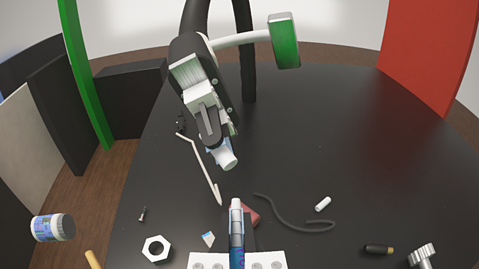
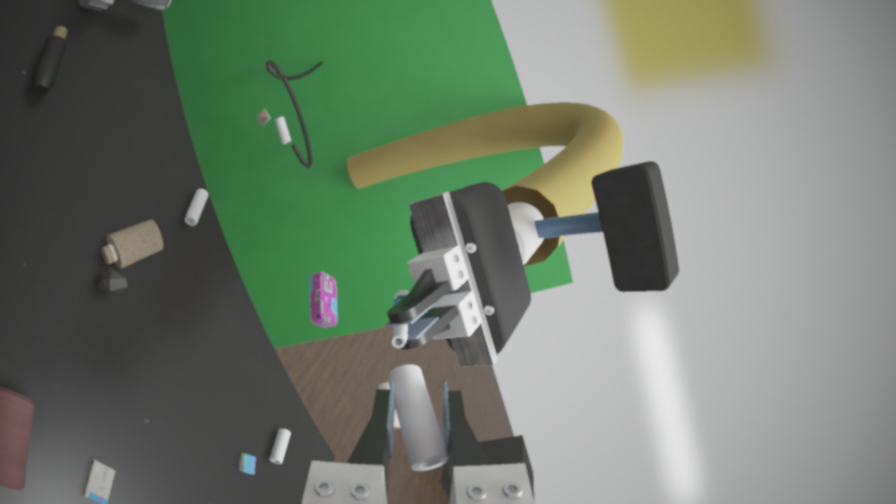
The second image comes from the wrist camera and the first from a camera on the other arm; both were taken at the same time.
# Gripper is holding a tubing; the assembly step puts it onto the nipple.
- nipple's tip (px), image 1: [235, 199]
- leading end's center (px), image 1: [231, 165]
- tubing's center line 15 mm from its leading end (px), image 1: [218, 149]
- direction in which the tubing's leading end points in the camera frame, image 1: [0.59, 0.68, -0.43]
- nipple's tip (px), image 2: [398, 342]
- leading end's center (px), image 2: [403, 373]
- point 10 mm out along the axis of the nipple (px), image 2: [397, 352]
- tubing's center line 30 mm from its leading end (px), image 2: [428, 458]
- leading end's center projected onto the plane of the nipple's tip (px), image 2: [405, 347]
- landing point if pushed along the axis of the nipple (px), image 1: [231, 198]
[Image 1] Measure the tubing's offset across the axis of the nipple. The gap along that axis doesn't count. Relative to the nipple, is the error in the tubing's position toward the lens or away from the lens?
Toward the lens
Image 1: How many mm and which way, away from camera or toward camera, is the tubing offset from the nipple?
1.8 mm toward the camera.
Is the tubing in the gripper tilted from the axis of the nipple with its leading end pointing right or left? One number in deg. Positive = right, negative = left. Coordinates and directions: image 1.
35
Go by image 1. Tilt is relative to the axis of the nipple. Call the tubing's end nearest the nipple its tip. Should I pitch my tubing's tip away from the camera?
No.
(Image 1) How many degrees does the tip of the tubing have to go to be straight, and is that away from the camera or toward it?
5°, toward the camera
